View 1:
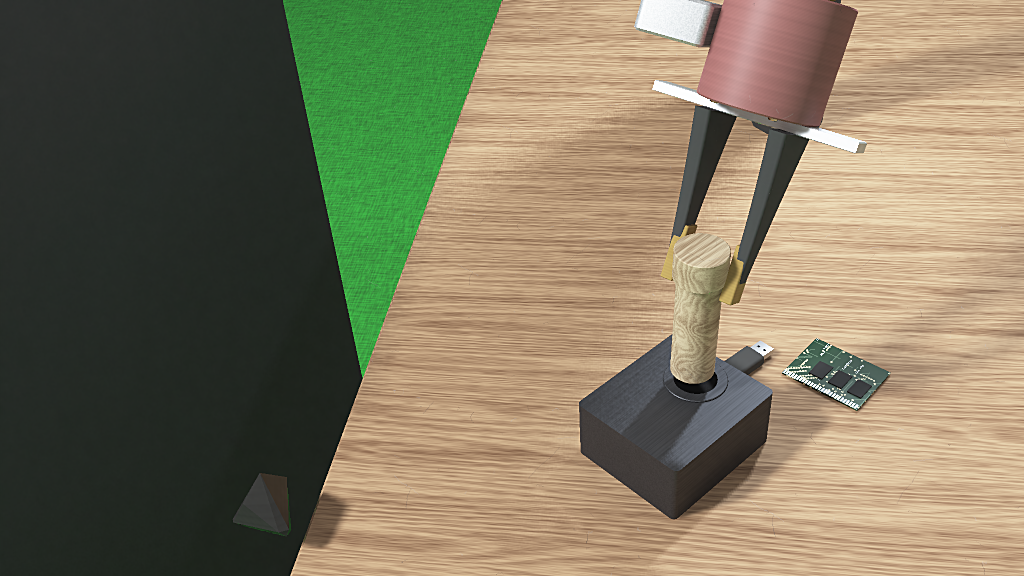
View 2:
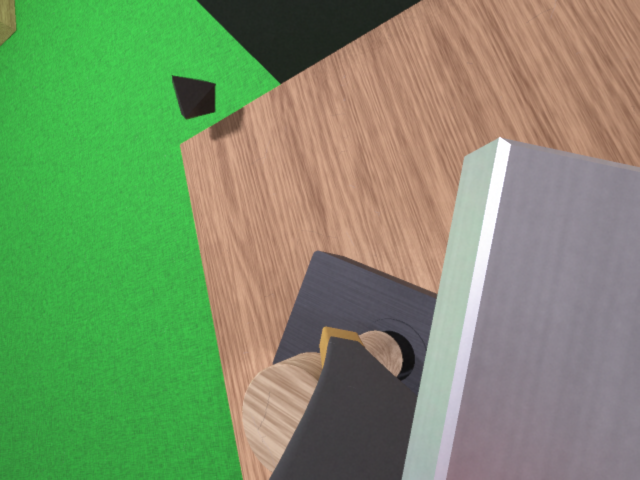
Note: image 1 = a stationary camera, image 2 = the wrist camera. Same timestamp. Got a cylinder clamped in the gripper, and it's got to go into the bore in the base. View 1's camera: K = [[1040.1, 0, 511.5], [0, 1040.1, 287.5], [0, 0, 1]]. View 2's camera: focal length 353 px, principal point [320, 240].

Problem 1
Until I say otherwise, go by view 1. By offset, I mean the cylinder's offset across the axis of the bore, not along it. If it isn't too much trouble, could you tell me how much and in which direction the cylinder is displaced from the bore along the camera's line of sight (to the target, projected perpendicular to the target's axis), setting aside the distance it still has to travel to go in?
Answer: 3 mm toward the camera
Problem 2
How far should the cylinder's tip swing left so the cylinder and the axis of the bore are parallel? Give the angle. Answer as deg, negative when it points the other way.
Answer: -1
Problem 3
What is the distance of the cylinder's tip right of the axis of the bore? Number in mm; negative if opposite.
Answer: -2
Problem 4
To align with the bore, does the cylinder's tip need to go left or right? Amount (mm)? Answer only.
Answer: 2 mm right
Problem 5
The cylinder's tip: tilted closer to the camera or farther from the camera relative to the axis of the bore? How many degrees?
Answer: 1° farther
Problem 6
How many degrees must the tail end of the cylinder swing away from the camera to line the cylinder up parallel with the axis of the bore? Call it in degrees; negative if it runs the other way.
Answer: 1
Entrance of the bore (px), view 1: [695, 378]
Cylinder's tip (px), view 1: [692, 368]
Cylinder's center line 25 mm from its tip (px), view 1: [694, 337]
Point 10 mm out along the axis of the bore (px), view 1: [696, 366]
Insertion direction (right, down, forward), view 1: [0.06, 0.78, 0.62]
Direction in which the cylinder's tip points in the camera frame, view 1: [0.05, 0.77, 0.64]
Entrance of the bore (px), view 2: [389, 356]
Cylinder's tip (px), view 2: [376, 356]
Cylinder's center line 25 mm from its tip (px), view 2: [360, 368]
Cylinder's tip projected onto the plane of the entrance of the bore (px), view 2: [382, 353]
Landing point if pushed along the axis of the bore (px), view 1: [691, 382]
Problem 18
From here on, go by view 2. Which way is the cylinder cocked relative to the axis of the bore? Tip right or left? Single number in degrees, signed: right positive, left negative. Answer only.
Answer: 1
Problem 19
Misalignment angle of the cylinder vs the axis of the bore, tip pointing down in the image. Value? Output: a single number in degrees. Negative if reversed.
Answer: -1
